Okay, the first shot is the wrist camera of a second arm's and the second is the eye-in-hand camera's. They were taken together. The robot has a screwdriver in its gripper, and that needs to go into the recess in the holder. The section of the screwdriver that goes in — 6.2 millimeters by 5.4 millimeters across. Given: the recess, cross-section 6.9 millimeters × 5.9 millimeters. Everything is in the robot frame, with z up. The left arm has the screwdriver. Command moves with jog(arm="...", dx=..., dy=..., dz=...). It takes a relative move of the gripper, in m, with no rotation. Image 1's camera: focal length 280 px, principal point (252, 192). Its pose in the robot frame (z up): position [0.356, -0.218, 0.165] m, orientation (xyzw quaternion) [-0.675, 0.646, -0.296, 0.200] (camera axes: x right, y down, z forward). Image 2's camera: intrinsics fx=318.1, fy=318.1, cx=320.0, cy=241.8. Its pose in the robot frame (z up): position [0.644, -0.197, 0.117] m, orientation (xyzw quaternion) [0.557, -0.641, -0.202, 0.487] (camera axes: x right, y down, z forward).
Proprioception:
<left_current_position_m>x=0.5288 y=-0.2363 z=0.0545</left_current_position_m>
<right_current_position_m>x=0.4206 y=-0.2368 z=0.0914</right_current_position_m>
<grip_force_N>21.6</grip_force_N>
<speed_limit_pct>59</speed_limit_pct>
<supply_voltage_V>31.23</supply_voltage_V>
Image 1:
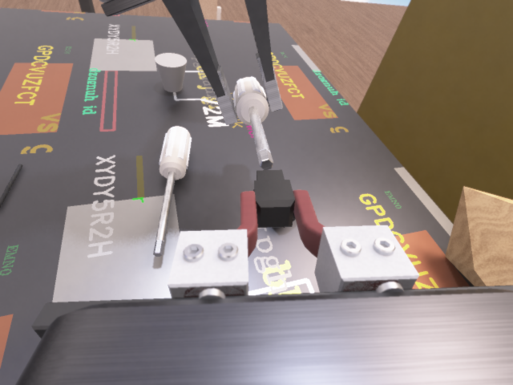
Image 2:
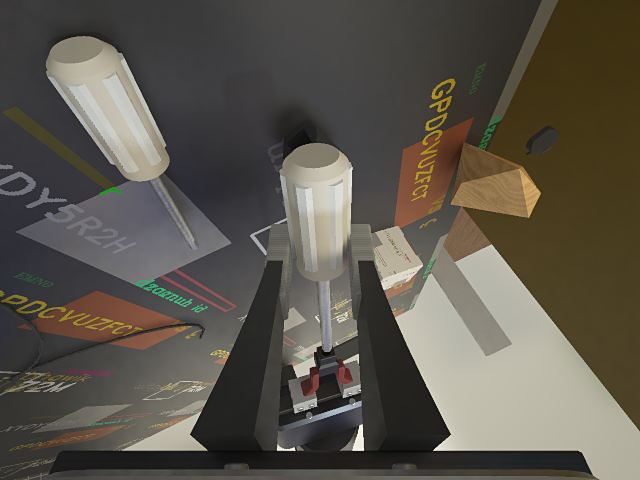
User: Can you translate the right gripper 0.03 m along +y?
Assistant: jog(arm="right", dx=0.0000, dy=0.0300, dz=0.0000)
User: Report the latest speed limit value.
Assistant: 59%
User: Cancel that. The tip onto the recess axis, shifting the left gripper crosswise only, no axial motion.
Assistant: jog(arm="left", dx=-0.0004, dy=-0.0005, dz=-0.0018)
